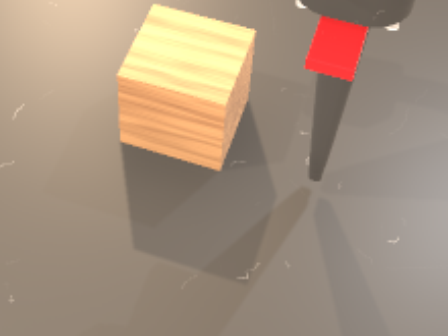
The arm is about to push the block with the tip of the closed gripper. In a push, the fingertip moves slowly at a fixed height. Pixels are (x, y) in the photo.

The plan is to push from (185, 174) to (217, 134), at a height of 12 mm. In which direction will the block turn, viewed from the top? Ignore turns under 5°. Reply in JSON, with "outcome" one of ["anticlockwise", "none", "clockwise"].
{"outcome": "anticlockwise"}
